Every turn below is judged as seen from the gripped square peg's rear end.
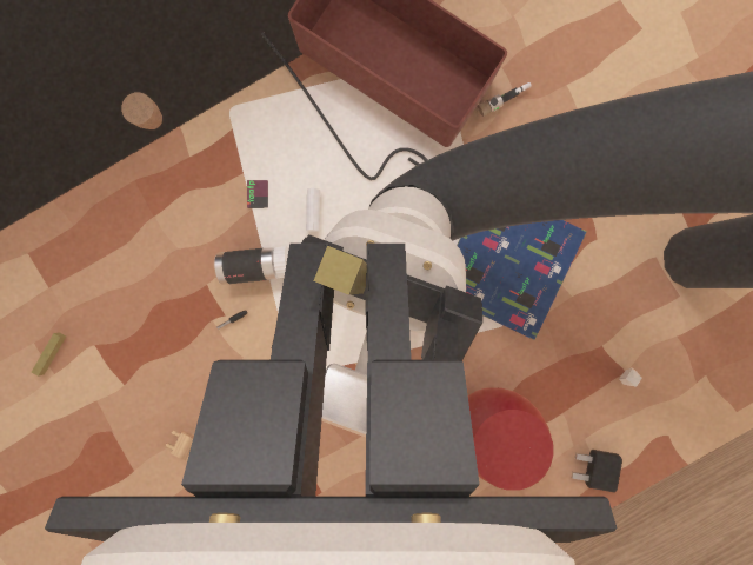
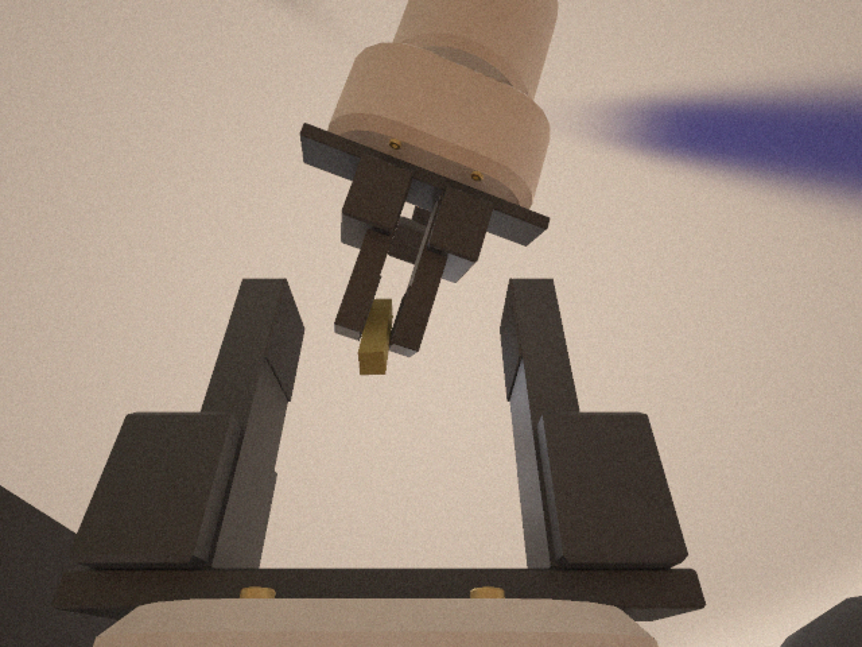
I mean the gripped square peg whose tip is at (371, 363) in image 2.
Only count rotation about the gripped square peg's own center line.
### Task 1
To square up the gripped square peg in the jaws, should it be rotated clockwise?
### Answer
No
